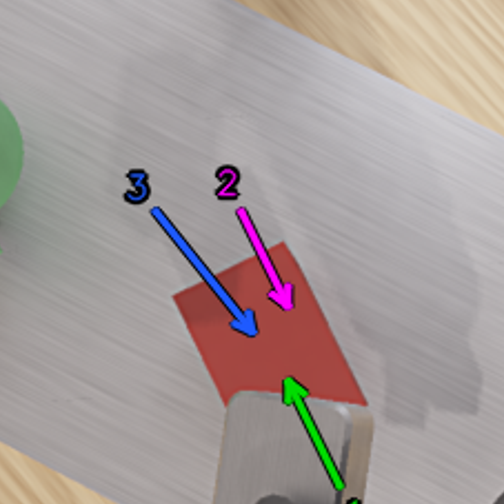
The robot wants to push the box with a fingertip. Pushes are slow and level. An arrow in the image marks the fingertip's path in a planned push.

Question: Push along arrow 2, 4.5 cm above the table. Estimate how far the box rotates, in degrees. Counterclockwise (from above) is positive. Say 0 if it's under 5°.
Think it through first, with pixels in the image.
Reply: The push goes from (241, 210) to (287, 305).
In the image, it goes mostly down.
The center of mass is at (277, 354). Projected to the push's height, it's at (271, 351).
The push's line passes right of the center of mass.
Pushing down, right of the center of mass, turns it clockwise.
Answer: -24
